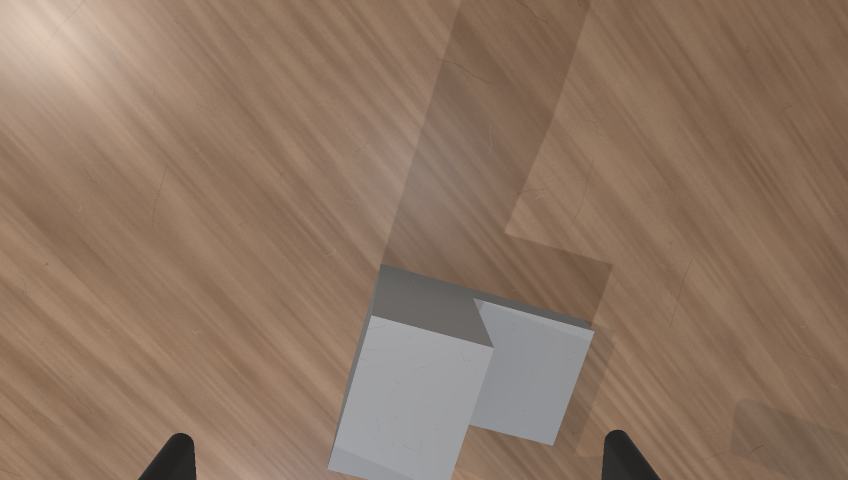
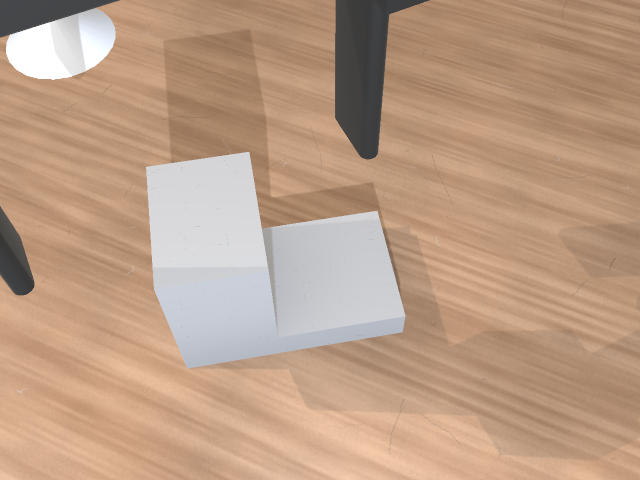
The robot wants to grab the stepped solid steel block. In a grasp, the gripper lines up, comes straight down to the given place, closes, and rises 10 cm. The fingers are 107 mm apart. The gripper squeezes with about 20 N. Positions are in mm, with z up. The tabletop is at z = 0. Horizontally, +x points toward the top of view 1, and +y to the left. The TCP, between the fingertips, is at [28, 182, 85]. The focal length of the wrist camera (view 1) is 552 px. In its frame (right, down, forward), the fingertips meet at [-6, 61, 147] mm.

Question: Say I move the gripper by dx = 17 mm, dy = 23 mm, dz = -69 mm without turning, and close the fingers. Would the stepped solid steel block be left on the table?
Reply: No.
